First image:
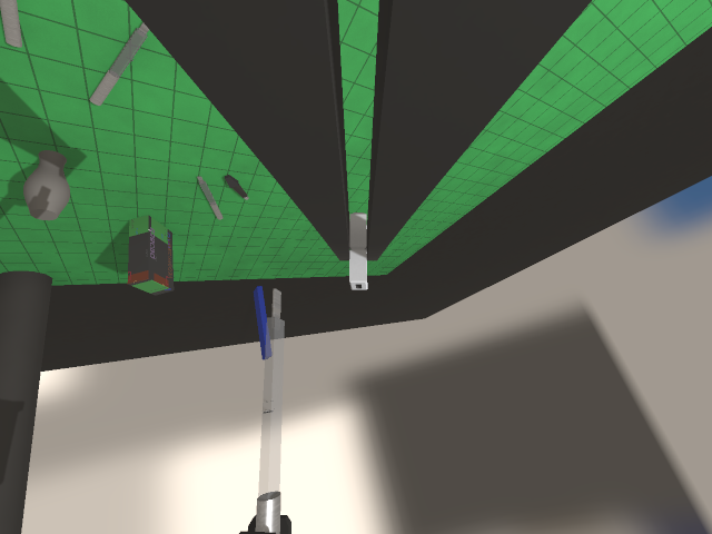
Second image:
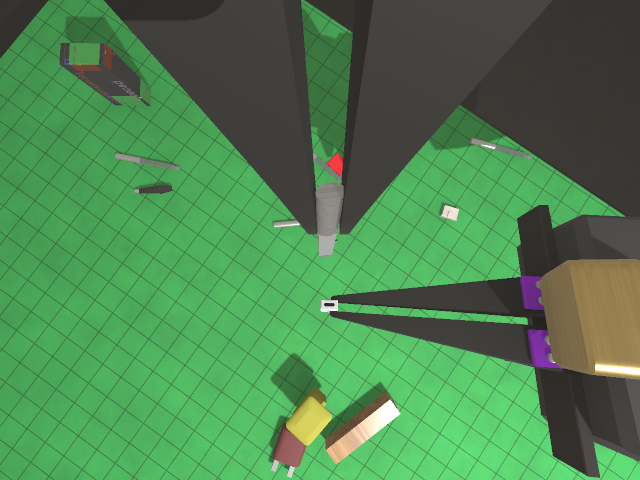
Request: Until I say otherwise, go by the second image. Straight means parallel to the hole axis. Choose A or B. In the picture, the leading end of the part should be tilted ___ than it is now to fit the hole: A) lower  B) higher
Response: A
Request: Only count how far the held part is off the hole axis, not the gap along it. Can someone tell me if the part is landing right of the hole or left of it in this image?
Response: It's landing left of it.
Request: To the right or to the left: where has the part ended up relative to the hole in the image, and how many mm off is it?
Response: To the left, 2.1 mm
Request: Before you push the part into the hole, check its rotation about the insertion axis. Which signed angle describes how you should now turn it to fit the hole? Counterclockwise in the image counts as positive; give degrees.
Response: -10°
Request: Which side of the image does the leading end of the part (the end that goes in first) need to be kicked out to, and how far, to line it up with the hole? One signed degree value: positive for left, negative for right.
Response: -2°
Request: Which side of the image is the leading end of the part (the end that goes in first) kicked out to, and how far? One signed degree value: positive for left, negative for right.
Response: 2°
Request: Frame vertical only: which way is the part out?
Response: Toward the top
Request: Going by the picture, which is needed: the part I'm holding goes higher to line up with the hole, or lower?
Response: lower
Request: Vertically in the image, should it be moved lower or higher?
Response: Lower
